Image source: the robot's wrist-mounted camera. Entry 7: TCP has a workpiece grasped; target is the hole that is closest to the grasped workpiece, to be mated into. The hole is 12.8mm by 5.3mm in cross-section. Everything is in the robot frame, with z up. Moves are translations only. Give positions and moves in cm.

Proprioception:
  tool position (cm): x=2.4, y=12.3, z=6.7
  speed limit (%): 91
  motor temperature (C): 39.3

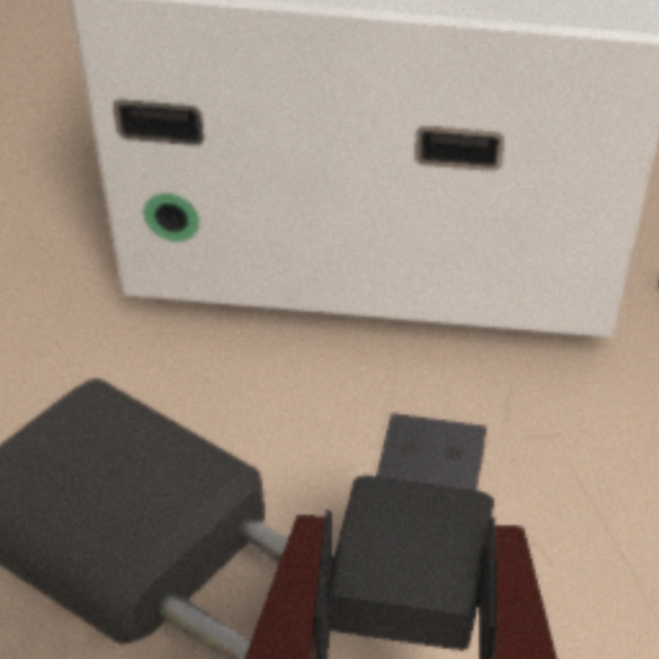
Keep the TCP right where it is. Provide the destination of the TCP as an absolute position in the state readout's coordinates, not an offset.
x=2.4, y=12.3, z=6.7
